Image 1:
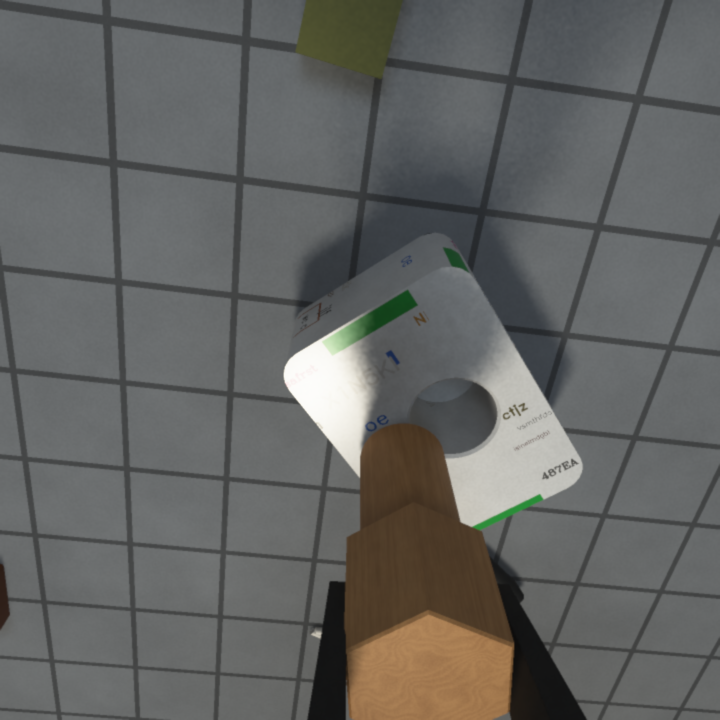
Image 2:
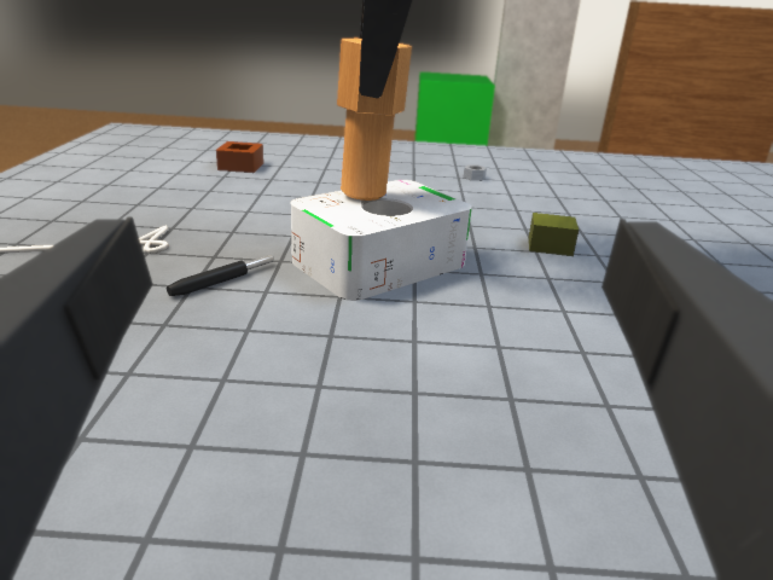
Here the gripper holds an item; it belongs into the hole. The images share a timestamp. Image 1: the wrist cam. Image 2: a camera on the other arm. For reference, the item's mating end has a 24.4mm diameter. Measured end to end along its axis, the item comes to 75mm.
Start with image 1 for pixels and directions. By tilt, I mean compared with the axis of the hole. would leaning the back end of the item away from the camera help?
yes
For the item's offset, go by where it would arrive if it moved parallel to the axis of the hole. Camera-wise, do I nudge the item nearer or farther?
nearer
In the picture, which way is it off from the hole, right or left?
left
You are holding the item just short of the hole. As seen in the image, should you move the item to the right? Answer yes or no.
Yes
